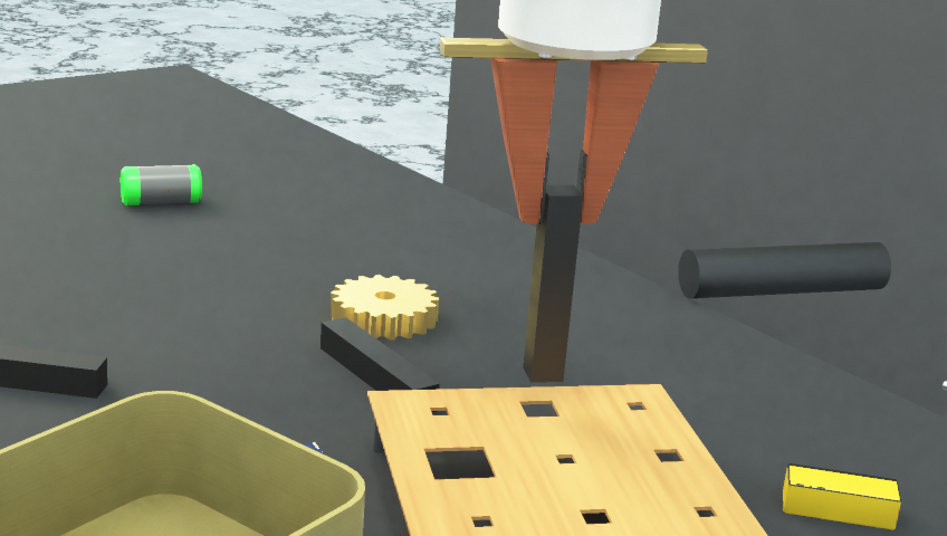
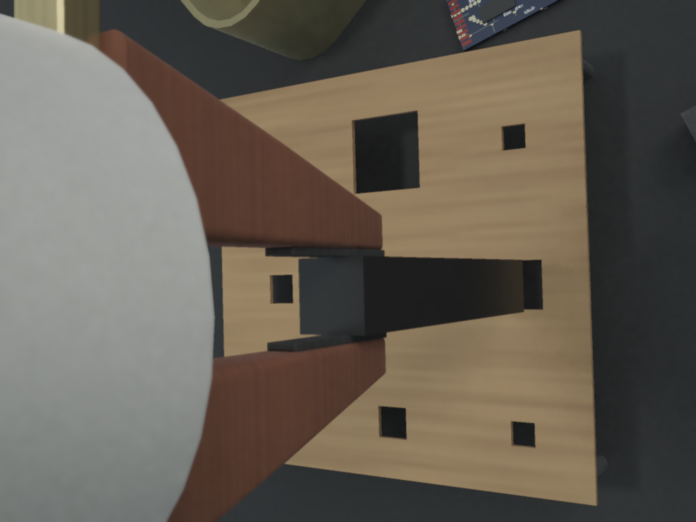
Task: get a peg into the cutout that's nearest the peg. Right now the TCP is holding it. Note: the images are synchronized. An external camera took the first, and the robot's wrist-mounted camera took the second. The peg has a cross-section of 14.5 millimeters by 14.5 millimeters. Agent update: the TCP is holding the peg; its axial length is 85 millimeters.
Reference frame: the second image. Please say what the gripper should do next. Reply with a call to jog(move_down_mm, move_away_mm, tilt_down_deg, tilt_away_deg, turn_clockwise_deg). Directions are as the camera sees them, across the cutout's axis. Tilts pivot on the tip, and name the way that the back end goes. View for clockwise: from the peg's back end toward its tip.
jog(0.0, 0.1, 0, 0, 0)
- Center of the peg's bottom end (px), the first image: (543, 374)
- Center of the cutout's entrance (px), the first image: (539, 408)
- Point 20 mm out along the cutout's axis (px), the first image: (543, 367)
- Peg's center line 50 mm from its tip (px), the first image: (553, 267)
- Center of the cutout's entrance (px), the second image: (518, 285)
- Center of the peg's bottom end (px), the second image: (498, 286)
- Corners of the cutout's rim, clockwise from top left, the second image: (493, 261), (541, 259), (543, 309), (495, 309)
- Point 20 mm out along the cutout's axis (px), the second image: (493, 286)
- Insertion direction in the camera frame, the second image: [0.52, 0.01, 0.85]
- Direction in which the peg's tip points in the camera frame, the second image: [0.53, 0.01, 0.85]
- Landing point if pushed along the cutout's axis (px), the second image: (518, 284)
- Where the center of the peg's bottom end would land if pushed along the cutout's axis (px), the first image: (539, 408)
